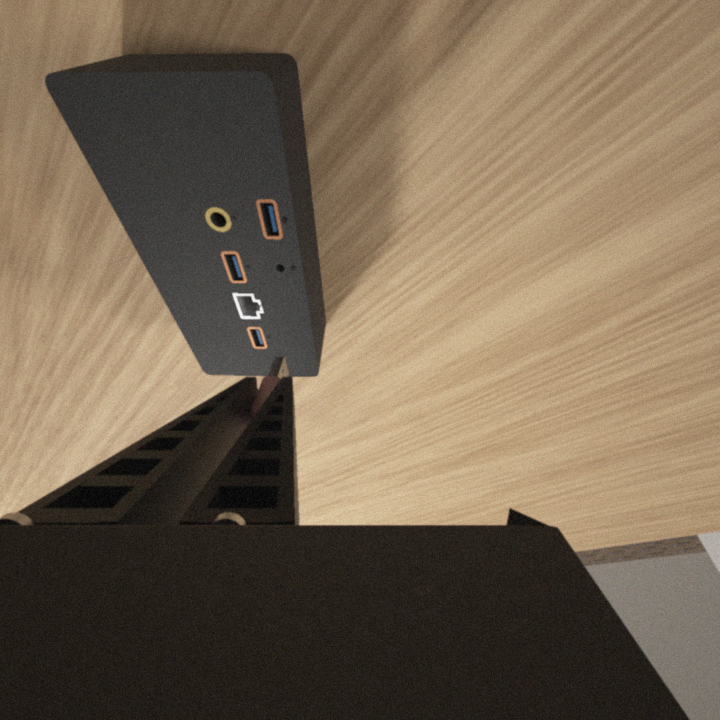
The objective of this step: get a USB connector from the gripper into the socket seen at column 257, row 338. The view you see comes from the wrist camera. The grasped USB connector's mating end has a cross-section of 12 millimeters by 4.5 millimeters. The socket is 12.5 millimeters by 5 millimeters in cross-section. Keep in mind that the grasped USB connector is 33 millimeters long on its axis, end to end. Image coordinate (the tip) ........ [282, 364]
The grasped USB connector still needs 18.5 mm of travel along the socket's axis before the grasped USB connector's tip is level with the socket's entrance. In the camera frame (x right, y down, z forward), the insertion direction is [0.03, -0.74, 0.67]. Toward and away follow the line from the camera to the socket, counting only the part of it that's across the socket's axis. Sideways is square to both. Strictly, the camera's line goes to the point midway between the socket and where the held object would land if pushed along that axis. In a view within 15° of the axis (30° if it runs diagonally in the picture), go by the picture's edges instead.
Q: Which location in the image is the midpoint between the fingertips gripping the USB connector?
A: [271, 391]
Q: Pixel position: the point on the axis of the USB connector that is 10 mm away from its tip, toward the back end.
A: [276, 382]
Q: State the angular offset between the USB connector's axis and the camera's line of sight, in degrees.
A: 52 deg
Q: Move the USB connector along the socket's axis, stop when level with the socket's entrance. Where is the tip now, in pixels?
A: [289, 336]
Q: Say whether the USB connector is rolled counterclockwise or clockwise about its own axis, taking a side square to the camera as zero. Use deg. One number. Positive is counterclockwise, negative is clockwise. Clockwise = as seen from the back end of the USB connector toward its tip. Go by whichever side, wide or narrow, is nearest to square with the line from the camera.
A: 21
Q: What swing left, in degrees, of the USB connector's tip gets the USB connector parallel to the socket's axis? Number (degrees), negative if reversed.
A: 3
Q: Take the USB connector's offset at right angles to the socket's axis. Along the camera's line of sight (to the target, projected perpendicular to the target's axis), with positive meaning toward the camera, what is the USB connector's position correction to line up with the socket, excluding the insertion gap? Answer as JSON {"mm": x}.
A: {"mm": -7.3}
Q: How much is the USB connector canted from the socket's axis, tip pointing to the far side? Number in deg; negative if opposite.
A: -2
